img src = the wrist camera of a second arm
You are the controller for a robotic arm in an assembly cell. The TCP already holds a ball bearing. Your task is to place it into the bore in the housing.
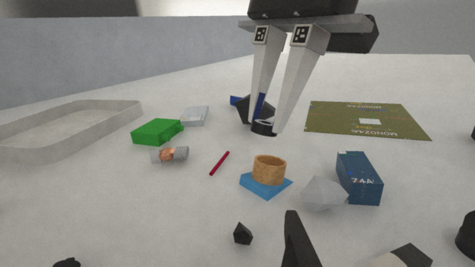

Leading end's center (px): [263, 132]
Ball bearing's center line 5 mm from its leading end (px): [264, 127]
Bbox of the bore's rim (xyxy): [257, 155, 284, 165]
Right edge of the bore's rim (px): [284, 162]
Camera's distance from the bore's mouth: 22.8 cm
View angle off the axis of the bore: 71°
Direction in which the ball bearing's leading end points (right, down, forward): [-0.19, 0.95, 0.24]
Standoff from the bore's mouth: 25 mm
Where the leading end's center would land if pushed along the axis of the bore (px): [259, 157]
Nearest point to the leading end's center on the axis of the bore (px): [275, 135]
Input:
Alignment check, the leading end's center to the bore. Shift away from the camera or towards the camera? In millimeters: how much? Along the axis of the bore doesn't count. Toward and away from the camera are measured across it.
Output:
Unclear from this view: probably between 7 mm towards and 5 mm away. I'd look again from closer, or from another side.
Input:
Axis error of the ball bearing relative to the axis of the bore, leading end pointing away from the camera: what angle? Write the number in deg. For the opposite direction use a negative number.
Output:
0
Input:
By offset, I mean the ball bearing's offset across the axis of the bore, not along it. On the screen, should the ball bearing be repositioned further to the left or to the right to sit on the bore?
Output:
It should be repositioned further to the right.
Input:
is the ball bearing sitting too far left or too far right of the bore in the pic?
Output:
too far left
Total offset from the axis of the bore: 11 mm
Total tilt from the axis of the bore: 3°
